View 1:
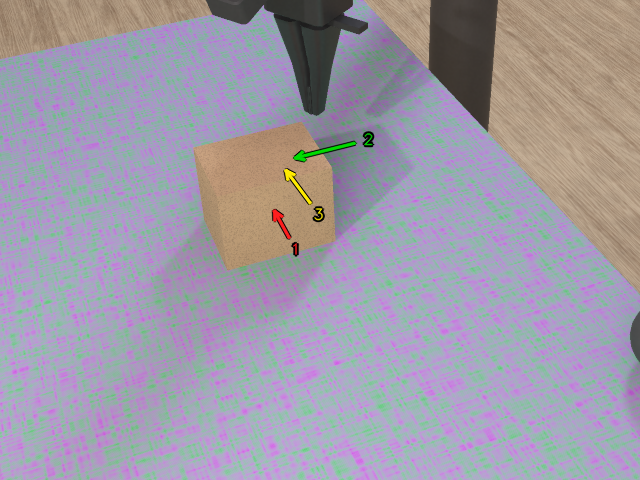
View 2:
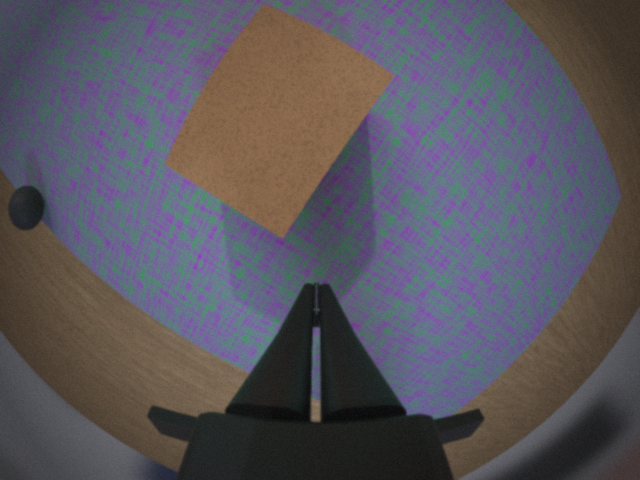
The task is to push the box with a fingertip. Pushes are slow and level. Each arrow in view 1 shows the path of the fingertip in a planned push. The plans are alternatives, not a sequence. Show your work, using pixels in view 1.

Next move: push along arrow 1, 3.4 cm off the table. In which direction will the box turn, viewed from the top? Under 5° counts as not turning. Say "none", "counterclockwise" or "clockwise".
Center of mass: (265, 194)
Path: (289, 237) to (274, 211)
Looking along the push, its line passes 0.2 cm right of the center of mass.
That leaves almost no lever to turn it.
Answer: none

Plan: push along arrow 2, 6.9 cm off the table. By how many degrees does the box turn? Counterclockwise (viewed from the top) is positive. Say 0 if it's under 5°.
Center of mass: (265, 194)
Path: (354, 143) to (295, 157)
The line of the push goes through the center of mass.
That leaves almost no lever to turn it.
Answer: 0
